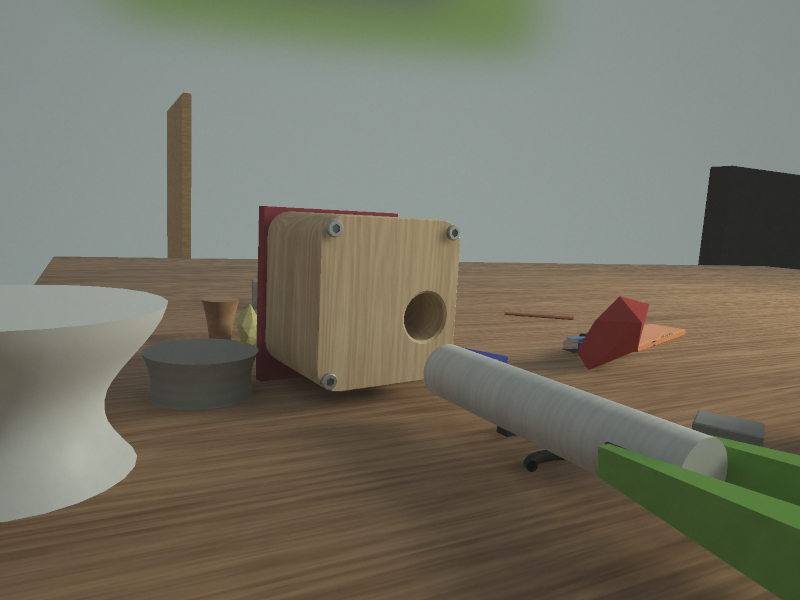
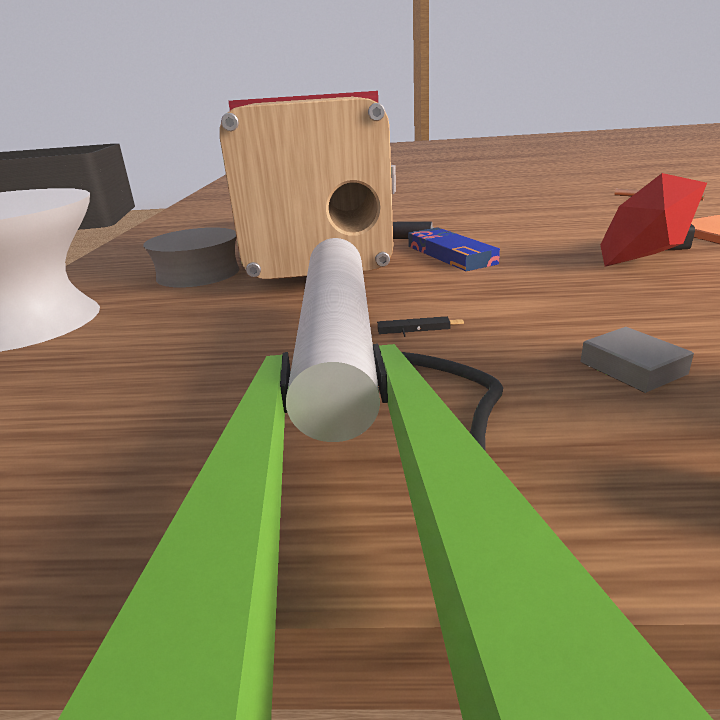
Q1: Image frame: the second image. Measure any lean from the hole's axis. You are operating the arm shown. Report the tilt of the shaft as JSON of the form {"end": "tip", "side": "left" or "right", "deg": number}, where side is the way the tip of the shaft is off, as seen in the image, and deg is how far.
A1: {"end": "tip", "side": "right", "deg": 3}
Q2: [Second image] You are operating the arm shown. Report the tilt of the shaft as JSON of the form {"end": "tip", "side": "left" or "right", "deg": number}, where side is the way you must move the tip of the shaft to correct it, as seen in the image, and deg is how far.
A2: {"end": "tip", "side": "left", "deg": 3}
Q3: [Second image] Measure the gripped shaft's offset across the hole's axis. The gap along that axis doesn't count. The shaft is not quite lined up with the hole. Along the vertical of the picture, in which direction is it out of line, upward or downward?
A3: Downward
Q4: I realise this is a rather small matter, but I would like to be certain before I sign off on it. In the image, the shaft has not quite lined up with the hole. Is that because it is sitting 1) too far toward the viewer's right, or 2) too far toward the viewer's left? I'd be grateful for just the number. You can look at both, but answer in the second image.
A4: 2
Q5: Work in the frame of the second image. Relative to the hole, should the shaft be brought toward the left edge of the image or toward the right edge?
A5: It should be brought toward the right edge.
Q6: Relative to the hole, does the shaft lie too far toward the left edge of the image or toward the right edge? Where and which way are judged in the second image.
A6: It lies too far toward the left edge.
